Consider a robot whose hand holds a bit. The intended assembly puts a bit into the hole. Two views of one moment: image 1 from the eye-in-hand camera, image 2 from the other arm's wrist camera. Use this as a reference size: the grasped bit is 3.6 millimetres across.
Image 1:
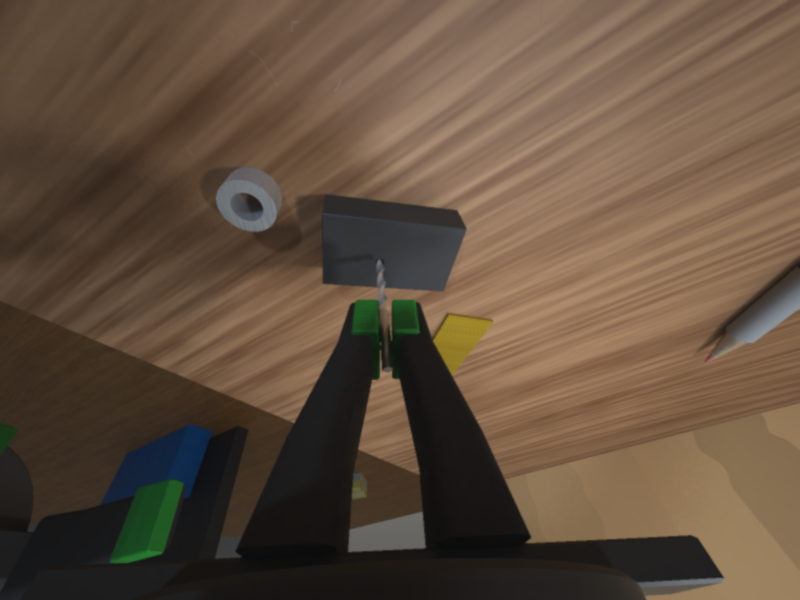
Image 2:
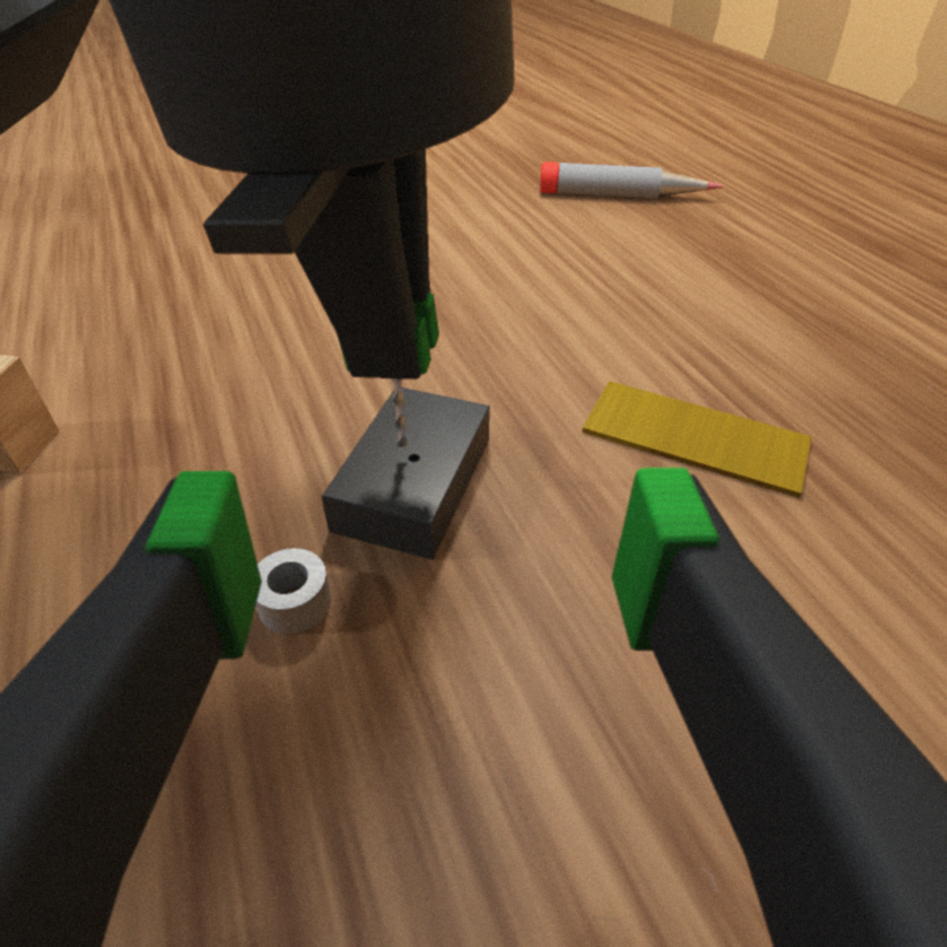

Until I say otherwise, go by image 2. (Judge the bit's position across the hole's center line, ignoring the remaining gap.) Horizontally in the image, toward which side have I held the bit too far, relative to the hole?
The left.
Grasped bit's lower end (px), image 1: (379, 262)
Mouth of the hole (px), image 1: (379, 262)
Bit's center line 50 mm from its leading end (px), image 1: (387, 363)
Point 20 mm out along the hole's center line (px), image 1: (382, 293)
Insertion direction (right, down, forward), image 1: [-0.10, -0.70, 0.71]
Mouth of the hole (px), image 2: (414, 458)
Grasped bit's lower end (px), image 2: (402, 445)
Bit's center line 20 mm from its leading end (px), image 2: (397, 395)
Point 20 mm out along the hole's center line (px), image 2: (410, 409)
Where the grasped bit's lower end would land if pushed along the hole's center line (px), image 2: (403, 456)
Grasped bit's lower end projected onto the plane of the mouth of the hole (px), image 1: (379, 255)
